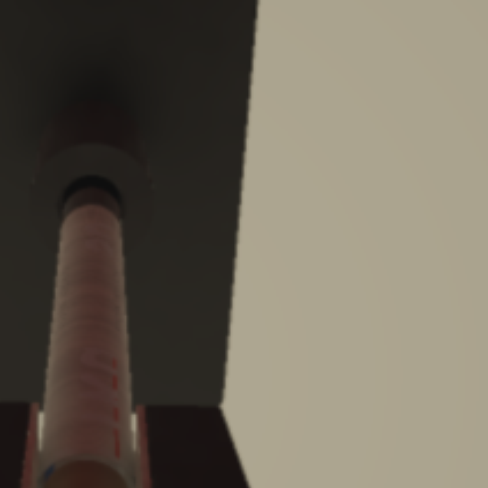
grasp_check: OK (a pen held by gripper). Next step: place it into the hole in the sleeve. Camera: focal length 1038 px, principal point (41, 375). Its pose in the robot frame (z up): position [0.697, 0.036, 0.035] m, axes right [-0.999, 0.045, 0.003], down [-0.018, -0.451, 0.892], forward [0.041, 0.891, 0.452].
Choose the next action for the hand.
It's lined up and straight, so slide it straight in.

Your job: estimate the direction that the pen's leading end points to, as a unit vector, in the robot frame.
[0.00, 1.00, 0.01]

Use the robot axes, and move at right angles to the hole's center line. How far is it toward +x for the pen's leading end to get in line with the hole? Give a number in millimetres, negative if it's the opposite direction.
0.0
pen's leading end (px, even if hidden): (91, 213)
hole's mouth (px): (91, 206)
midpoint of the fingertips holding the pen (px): (86, 485)
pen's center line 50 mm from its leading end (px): (89, 337)
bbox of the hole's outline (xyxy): [61, 176, 122, 234]
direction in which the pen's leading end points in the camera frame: [0.05, -0.45, 0.89]
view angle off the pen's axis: 18 degrees
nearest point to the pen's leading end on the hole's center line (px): (91, 213)
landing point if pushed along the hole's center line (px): (91, 205)
